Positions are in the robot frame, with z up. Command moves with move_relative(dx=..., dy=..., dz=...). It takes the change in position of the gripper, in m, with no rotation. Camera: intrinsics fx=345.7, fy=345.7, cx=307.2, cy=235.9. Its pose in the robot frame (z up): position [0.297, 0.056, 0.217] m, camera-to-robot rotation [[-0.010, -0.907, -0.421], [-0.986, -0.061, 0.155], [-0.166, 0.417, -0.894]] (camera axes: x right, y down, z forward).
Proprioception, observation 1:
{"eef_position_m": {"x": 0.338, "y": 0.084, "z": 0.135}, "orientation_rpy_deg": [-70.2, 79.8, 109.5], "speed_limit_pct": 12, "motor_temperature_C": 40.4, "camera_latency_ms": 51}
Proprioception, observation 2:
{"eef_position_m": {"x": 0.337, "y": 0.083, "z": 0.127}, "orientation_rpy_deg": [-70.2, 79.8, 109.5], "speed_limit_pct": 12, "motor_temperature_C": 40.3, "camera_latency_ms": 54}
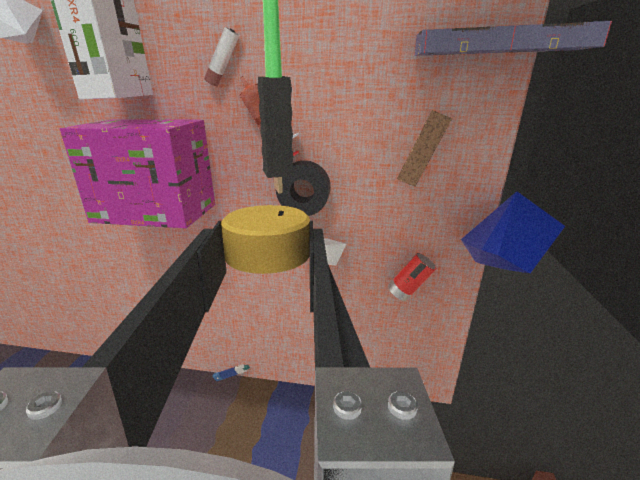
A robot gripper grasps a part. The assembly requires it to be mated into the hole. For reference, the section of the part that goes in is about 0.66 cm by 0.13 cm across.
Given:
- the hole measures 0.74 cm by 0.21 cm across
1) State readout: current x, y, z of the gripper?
{"x": 0.337, "y": 0.083, "z": 0.127}
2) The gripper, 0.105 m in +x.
move_relative(dx=0.105, dy=0.000, dz=0.000)
